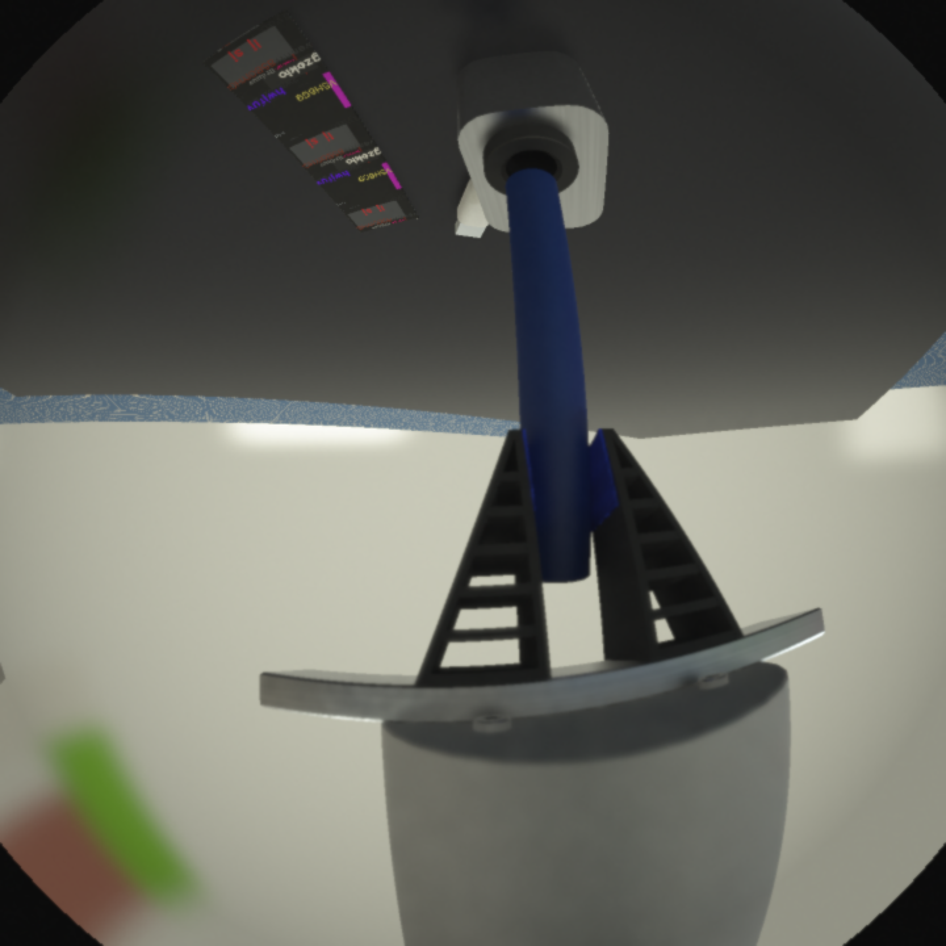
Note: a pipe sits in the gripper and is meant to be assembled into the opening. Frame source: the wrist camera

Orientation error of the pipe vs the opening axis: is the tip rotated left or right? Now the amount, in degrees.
1° right

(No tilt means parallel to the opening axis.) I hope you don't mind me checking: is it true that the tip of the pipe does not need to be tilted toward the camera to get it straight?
No

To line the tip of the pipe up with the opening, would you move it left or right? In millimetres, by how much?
1 mm right

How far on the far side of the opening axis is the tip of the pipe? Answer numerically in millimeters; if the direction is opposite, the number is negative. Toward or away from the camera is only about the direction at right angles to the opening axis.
1
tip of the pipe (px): x=531, y=186
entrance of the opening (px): x=532, y=171
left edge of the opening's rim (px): x=506, y=174
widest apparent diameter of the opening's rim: 52 px
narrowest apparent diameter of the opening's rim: 34 px
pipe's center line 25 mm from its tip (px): x=539, y=250
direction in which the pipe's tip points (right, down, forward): [-0.01, -1.00, 0.07]
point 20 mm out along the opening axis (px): x=540, y=218
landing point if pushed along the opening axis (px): x=528, y=172
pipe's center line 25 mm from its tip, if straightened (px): x=541, y=253
